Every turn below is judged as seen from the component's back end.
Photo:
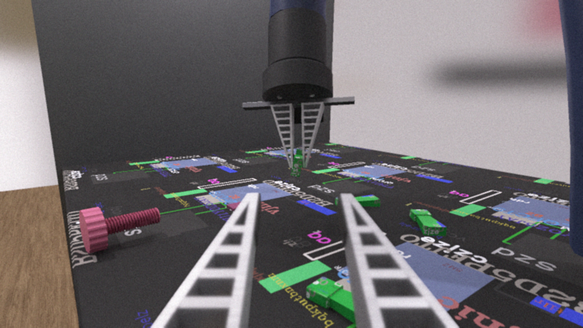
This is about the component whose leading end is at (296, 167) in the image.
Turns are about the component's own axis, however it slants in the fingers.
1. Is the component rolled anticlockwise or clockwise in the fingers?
anticlockwise

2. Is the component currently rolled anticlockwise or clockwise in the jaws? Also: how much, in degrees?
anticlockwise, 12°
